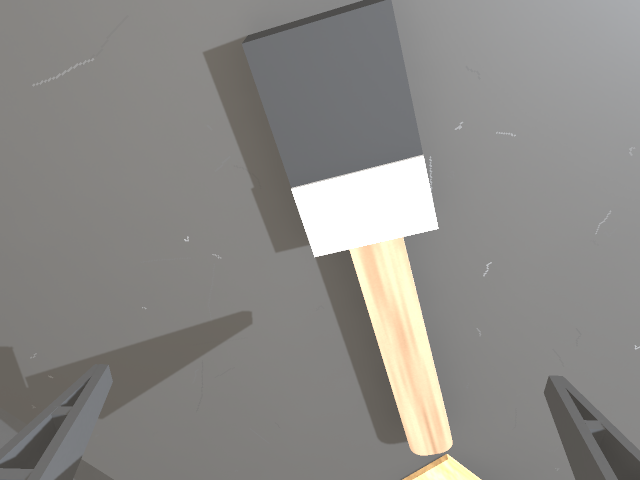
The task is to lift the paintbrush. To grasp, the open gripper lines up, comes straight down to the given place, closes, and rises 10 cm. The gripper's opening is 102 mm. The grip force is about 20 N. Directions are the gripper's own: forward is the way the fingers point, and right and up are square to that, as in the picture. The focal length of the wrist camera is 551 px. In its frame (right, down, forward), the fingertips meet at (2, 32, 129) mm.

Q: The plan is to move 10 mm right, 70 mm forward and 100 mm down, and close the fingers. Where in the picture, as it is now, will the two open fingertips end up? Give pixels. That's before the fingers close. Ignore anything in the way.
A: (233, 426) and (467, 432)

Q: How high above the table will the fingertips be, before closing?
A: 4 mm

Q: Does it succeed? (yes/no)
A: yes
